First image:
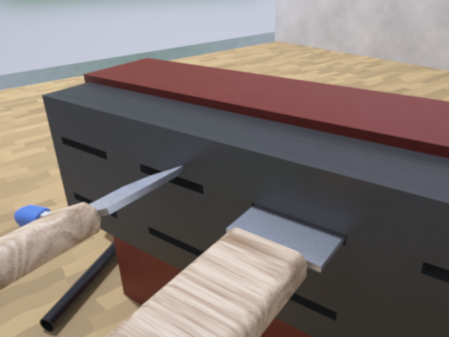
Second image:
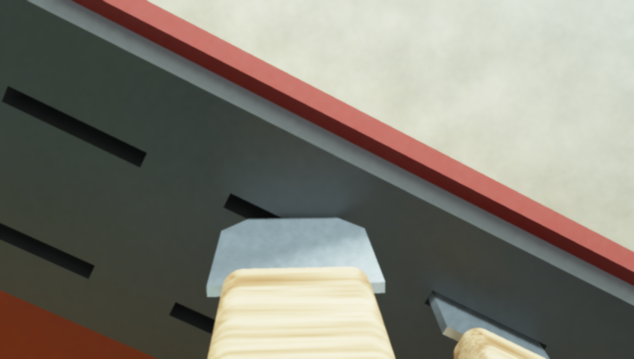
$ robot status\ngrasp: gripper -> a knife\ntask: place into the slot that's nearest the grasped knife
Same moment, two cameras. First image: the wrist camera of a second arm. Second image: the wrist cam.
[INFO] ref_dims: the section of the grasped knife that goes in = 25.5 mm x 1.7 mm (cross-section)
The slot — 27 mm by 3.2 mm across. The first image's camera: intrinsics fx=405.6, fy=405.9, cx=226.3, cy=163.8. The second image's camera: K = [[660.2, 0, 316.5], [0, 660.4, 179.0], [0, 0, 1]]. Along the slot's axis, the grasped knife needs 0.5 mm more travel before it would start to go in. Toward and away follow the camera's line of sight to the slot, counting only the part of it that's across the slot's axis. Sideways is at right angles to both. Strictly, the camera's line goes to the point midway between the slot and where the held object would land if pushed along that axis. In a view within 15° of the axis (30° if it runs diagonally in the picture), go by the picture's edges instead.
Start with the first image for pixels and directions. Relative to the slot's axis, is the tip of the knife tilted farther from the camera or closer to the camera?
farther
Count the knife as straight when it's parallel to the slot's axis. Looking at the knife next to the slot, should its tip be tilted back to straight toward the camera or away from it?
Its tip should be tilted back toward the camera.
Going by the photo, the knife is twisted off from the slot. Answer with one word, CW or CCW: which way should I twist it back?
CW
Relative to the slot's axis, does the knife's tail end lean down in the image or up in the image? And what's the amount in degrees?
1° up
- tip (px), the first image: (166, 172)
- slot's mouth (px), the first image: (169, 178)
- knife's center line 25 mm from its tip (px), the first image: (103, 206)
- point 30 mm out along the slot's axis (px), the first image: (91, 224)
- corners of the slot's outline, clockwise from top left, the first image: (139, 163), (203, 185), (203, 194), (140, 172)
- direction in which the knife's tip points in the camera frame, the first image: [0.57, -0.35, 0.75]
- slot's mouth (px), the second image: (290, 230)
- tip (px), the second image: (292, 220)
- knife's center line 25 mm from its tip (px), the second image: (295, 270)
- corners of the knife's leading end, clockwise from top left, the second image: (248, 218), (336, 217), (336, 221), (248, 223)
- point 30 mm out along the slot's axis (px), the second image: (286, 300)
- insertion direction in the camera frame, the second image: [-0.02, -0.27, 0.96]
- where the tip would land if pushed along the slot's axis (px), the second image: (292, 219)
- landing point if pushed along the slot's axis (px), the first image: (167, 171)
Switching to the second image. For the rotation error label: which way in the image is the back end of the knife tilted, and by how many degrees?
Right, 2°
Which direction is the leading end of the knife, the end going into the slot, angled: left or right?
left
